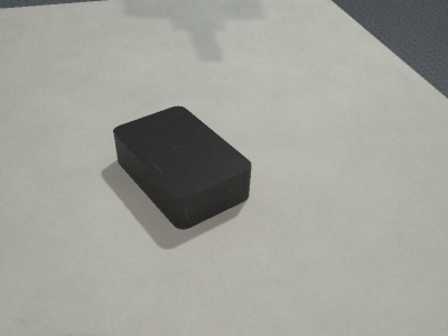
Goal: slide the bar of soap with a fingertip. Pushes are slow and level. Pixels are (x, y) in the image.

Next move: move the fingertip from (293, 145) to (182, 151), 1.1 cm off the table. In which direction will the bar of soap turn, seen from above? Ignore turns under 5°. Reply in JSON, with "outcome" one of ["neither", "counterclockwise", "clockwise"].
{"outcome": "counterclockwise"}
